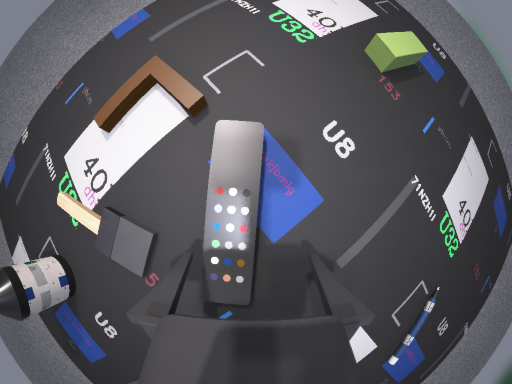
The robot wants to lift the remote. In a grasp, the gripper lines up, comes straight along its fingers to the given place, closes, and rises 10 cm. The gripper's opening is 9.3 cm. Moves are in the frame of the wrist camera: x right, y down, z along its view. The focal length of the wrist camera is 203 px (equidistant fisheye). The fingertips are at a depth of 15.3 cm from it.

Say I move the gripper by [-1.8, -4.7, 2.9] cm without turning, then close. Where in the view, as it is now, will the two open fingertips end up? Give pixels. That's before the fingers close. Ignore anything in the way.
[182, 195] and [283, 196]

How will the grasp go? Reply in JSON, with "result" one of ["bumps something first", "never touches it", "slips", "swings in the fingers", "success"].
{"result": "success"}
